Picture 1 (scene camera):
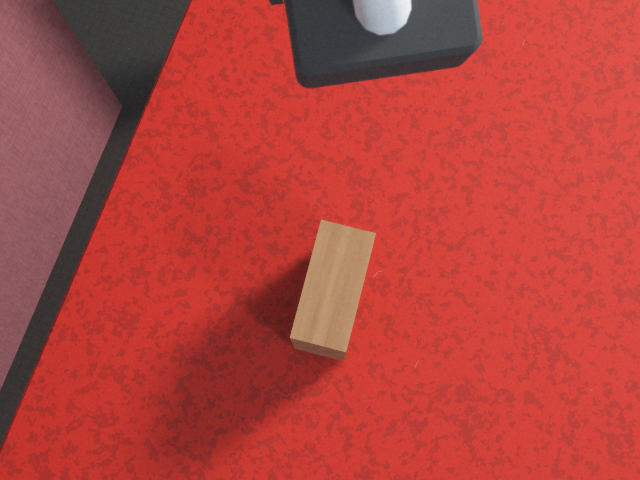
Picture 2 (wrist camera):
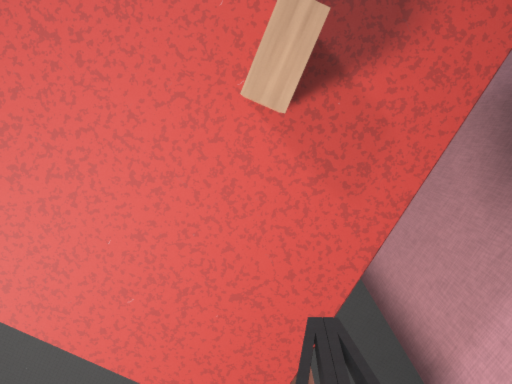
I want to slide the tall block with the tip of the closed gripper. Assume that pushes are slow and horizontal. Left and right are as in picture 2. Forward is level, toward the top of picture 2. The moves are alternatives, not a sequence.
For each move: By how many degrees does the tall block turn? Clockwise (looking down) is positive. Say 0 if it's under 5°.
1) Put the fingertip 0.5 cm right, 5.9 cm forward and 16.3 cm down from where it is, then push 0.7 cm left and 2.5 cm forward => 14
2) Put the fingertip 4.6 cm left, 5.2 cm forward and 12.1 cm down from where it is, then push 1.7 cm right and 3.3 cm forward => 6
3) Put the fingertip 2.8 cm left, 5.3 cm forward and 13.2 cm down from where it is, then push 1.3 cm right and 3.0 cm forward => 0
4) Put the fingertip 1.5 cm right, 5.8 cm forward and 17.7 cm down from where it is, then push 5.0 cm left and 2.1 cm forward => 39
